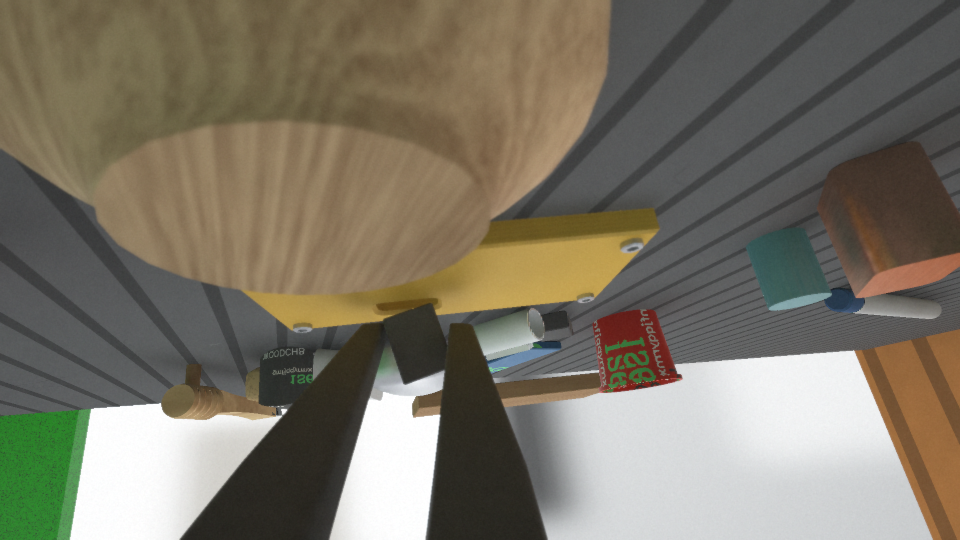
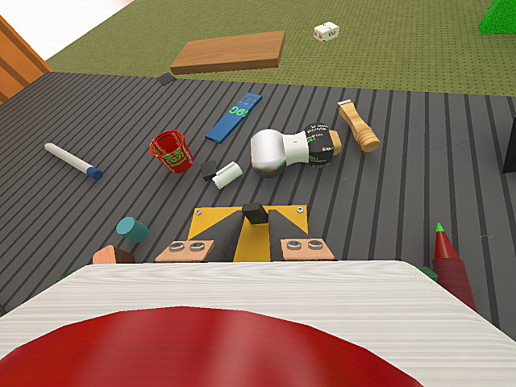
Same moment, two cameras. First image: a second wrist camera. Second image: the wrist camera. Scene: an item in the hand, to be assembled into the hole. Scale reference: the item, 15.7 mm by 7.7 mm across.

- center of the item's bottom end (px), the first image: (407, 312)
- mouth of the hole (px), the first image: (407, 307)
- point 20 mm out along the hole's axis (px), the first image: (412, 371)
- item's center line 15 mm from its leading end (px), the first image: (423, 359)
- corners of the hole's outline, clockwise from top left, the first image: (374, 304), (437, 298), (438, 308), (379, 315)
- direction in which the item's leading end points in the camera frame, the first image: [-0.35, -0.92, 0.18]
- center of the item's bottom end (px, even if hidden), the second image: (260, 220)
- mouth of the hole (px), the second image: (260, 219)
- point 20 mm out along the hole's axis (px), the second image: (256, 208)
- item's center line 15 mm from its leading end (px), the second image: (253, 210)
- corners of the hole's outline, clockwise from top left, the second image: (250, 213), (271, 213), (271, 224), (249, 225)
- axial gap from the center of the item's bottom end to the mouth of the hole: 2.4 mm
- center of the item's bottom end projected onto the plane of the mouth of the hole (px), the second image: (260, 221)
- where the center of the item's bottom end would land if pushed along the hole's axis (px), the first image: (406, 304)
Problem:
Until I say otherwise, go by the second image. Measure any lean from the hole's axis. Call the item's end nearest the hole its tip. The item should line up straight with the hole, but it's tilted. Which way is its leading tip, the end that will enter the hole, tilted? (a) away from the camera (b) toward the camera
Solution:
b
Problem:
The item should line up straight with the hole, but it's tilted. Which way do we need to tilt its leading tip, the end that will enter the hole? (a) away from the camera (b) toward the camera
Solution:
a
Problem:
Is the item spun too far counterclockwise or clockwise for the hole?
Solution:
Clockwise
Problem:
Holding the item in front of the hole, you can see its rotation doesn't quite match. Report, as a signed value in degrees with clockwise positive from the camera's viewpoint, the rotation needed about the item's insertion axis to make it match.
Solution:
-3 degrees
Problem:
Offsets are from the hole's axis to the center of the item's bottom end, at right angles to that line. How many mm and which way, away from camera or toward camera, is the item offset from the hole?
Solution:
2.1 mm toward the camera.
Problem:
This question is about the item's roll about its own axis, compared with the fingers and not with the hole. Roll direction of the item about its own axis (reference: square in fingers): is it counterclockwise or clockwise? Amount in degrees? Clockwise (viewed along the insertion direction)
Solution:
10° clockwise
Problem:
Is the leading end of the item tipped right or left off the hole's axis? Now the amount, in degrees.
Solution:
10° right
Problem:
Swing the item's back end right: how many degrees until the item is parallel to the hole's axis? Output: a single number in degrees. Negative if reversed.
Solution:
10
